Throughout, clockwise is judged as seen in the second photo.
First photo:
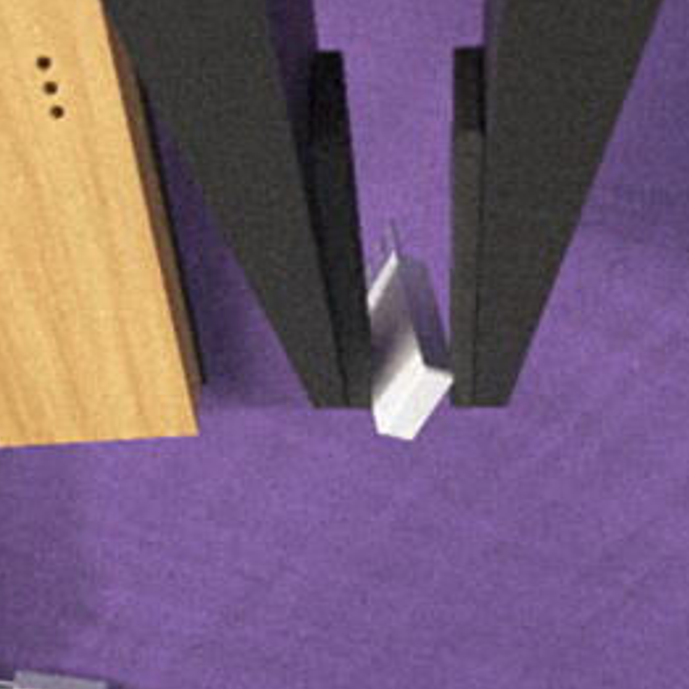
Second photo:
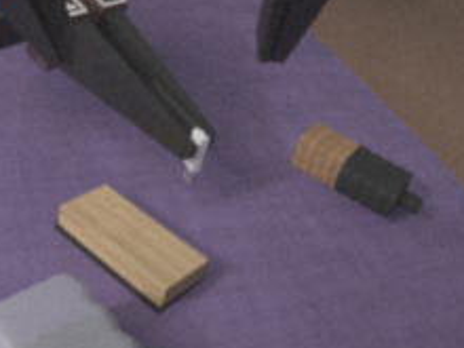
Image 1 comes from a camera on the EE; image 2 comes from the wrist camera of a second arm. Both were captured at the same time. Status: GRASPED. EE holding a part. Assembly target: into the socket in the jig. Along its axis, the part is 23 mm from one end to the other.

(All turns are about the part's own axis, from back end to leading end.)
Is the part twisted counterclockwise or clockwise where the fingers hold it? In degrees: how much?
29 deg clockwise
